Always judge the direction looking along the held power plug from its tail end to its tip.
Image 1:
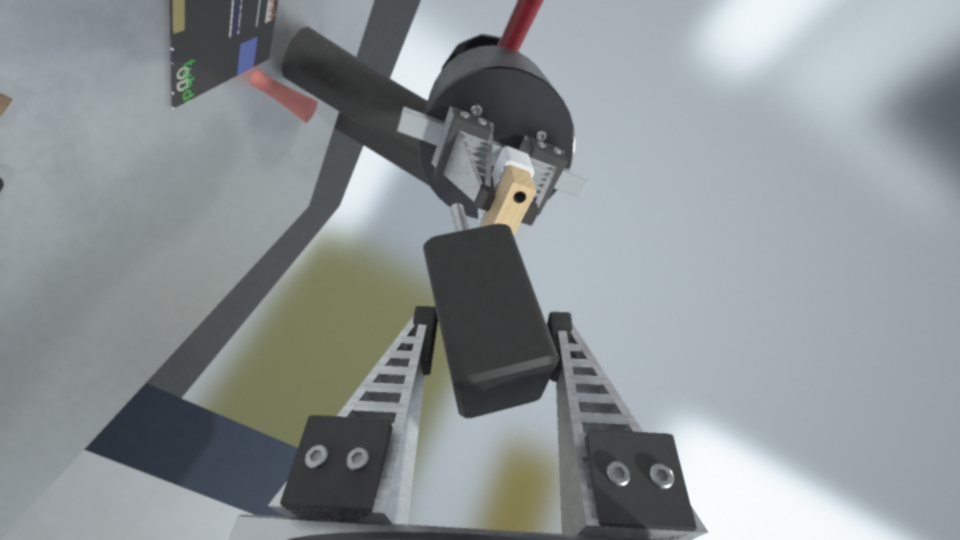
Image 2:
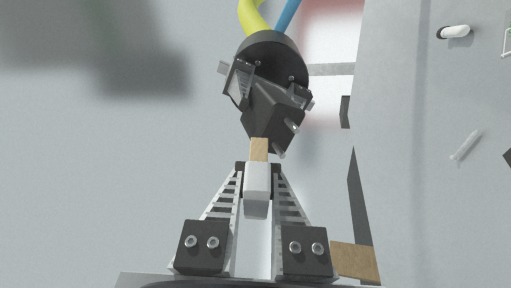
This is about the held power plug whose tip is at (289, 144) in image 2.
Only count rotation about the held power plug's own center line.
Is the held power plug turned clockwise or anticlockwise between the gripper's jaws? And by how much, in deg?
0°
